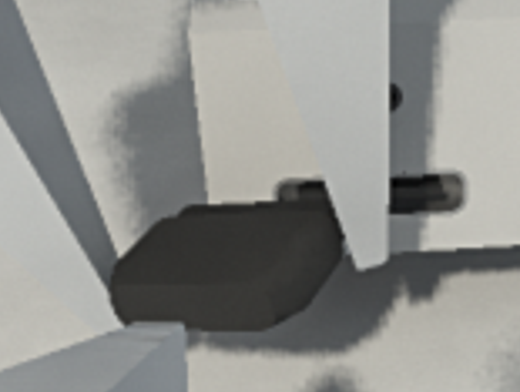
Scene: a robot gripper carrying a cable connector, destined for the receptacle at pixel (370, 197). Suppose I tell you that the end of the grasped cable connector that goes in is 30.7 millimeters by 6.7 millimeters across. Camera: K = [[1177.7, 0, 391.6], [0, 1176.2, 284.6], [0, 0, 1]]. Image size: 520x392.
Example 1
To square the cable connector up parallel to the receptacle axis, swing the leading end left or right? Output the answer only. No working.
left
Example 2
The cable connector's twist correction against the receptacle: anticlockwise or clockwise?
The twist correction is clockwise.
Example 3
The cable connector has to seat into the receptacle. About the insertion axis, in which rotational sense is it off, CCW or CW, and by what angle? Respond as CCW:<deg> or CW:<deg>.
CCW:14
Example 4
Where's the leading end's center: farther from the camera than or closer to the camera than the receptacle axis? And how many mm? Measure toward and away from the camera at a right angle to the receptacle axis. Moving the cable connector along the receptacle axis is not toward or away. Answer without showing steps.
closer, 1.0 mm
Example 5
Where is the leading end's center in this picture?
[265, 219]
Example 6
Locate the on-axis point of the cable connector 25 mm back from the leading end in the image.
[192, 303]
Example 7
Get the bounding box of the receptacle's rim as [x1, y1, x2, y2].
[277, 173, 463, 220]
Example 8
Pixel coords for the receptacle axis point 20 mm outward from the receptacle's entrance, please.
[379, 262]
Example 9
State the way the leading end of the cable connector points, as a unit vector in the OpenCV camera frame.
[0.34, -0.54, 0.77]
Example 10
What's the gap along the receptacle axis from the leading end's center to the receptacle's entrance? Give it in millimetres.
6.5 mm
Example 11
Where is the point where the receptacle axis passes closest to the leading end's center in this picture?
[373, 217]
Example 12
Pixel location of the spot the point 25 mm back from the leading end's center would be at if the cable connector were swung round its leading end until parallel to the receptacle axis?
[265, 308]
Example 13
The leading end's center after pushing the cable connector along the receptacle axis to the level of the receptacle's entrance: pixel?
[265, 198]
